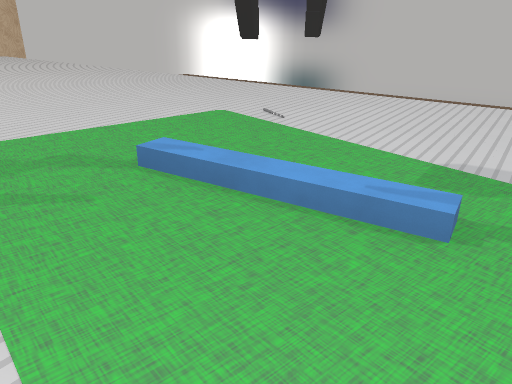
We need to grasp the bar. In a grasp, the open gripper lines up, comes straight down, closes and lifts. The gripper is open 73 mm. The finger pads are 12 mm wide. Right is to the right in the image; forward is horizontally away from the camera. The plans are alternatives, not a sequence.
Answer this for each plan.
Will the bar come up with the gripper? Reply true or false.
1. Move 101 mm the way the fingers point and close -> true
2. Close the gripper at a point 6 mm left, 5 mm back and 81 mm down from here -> false
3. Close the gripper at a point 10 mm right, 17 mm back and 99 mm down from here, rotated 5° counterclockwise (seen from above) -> true
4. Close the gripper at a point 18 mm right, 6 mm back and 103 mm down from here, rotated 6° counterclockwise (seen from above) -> true
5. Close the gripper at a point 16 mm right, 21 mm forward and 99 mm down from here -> false
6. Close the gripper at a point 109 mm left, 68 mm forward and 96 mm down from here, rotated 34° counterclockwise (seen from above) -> false
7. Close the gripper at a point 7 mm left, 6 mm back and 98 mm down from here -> true
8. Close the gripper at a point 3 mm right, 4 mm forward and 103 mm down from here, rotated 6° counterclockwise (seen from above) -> true
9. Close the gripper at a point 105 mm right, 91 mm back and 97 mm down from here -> false
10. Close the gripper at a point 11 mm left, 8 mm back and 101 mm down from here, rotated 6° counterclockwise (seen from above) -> true
